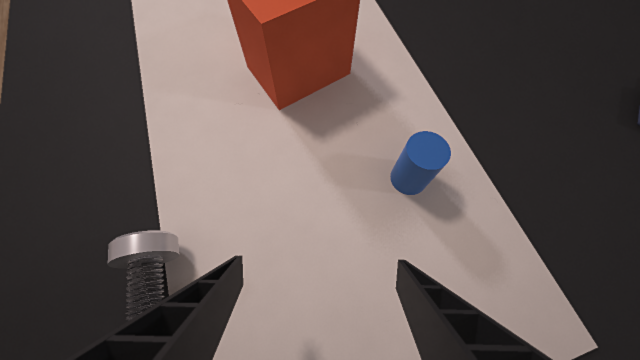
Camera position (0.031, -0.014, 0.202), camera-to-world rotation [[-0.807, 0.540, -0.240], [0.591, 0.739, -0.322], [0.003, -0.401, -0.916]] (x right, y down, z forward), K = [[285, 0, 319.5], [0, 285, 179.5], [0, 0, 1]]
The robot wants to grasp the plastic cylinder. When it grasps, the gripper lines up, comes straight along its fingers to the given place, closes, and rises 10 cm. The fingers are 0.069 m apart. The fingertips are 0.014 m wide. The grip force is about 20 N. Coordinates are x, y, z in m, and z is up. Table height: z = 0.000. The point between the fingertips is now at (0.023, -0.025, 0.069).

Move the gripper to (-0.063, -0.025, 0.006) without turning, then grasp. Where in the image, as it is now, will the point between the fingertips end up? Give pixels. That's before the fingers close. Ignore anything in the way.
(414, 207)

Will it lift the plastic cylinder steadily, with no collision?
No.

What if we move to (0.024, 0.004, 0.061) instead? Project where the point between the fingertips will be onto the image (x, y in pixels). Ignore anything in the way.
(355, 331)

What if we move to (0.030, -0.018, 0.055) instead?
(315, 295)

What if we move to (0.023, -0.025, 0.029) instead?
(319, 279)

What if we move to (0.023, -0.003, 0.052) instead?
(346, 314)
